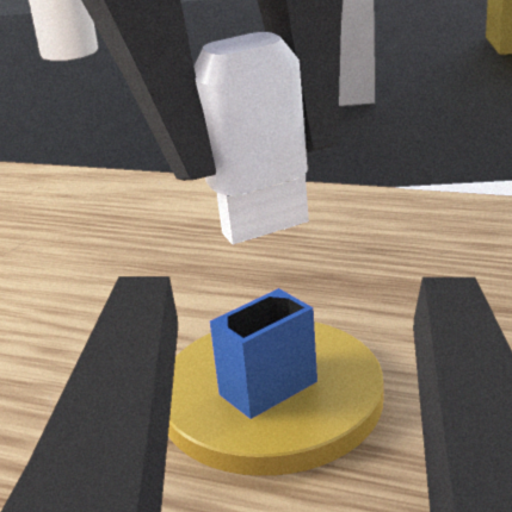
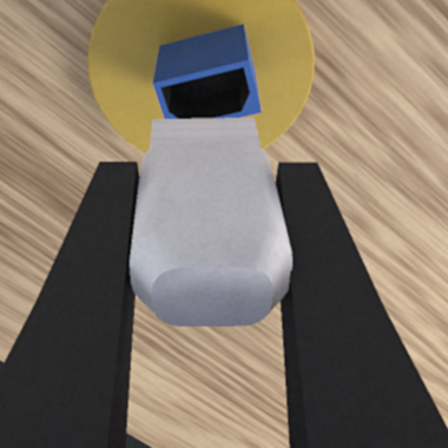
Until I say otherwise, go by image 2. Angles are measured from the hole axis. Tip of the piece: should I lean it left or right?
Right.
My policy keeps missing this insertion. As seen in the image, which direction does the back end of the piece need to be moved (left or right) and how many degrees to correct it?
Left, 2 degrees
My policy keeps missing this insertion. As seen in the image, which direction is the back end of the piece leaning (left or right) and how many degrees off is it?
Right, 2 degrees
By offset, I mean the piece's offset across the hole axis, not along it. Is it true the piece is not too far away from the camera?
Yes
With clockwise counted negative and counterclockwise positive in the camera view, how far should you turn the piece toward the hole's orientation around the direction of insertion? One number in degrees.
+15°
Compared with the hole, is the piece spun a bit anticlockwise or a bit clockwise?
clockwise
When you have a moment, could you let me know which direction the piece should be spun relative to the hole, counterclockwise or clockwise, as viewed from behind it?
Counterclockwise
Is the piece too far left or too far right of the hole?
left
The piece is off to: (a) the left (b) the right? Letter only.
a
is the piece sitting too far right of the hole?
no
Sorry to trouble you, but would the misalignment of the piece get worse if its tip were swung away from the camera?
Yes
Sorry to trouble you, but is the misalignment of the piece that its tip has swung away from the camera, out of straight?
Yes
